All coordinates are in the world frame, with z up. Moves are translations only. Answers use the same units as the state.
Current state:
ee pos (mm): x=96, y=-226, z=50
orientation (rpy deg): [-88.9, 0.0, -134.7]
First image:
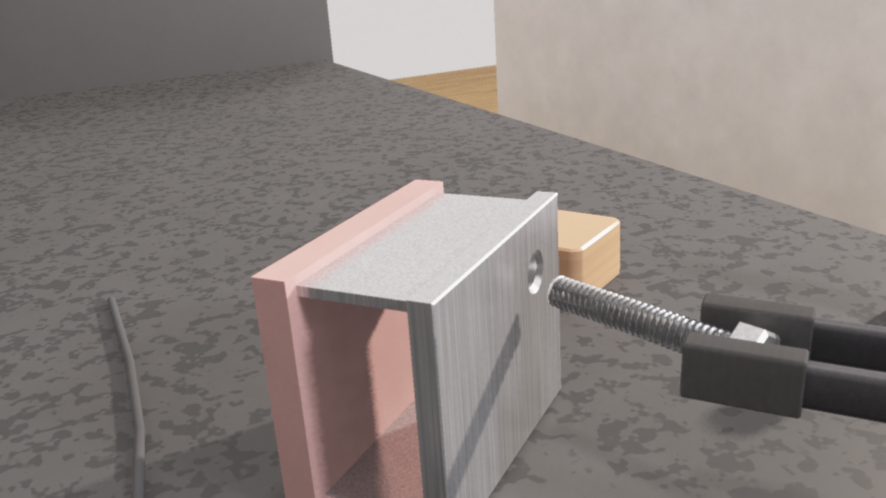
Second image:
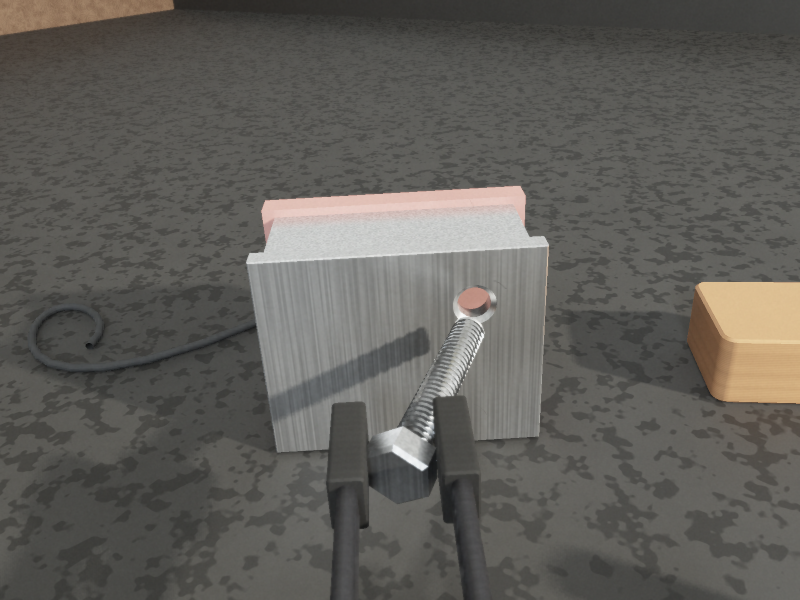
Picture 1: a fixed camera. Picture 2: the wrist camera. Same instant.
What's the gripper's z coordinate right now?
50
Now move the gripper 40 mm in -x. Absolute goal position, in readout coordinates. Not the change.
x=56, y=-226, z=50
